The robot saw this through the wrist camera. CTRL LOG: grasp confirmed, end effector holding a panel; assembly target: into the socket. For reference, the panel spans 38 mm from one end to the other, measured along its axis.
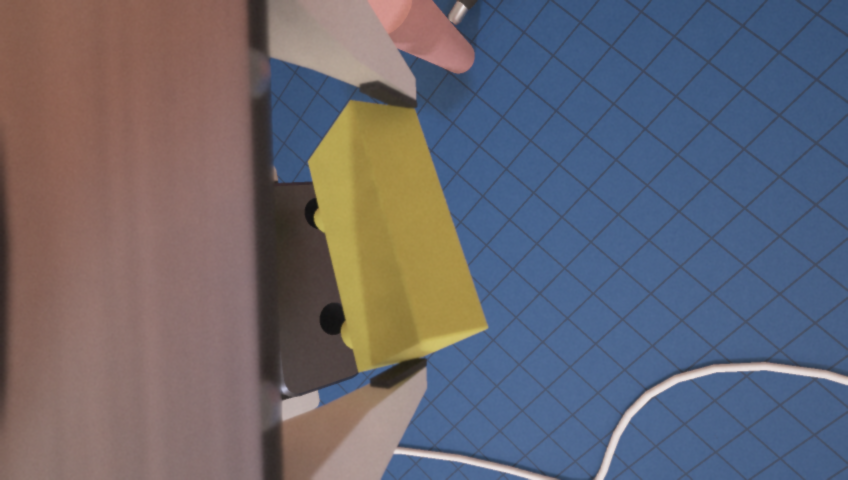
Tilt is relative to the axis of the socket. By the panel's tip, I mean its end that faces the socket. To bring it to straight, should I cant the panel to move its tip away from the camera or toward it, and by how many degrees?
Tip toward the camera, 2.5°
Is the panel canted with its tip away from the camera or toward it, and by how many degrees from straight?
Tip away from the camera, 2.5°
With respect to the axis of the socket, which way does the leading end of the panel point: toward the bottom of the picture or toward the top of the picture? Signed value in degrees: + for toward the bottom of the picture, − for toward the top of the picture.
19.1
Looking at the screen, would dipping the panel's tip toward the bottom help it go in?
No
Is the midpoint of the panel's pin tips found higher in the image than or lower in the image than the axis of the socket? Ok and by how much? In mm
3.0 mm lower
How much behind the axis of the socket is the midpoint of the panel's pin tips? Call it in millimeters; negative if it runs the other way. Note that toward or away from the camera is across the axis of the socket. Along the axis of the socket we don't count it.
-5.2
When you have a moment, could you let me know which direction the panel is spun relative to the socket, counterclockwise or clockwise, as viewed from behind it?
Clockwise
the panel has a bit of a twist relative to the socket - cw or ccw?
cw
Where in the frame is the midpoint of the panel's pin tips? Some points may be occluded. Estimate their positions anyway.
[341, 275]
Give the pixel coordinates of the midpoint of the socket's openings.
[326, 265]
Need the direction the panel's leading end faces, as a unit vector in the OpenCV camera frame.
[-0.53, 0.43, 0.73]
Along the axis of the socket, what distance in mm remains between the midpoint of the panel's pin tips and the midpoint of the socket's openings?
17.5 mm
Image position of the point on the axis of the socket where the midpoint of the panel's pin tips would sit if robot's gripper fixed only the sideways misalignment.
[357, 262]
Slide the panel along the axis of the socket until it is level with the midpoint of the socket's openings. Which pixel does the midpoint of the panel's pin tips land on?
[311, 277]
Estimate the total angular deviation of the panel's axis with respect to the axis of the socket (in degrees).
19.3
